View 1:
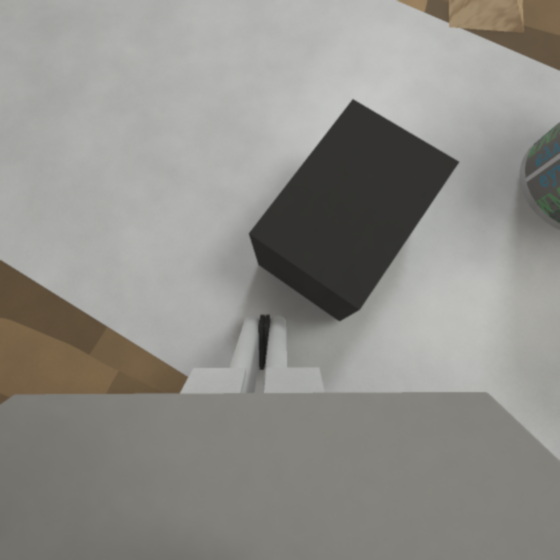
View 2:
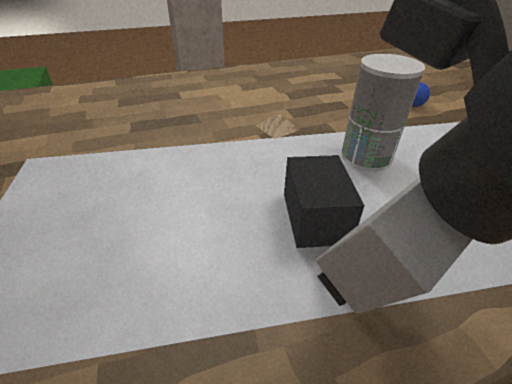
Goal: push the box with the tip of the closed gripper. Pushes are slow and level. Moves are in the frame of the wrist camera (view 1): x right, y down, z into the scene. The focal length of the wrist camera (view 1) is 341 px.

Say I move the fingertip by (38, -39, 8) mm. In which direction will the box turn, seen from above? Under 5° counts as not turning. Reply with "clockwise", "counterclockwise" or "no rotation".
counterclockwise

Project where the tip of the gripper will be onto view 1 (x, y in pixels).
(336, 261)
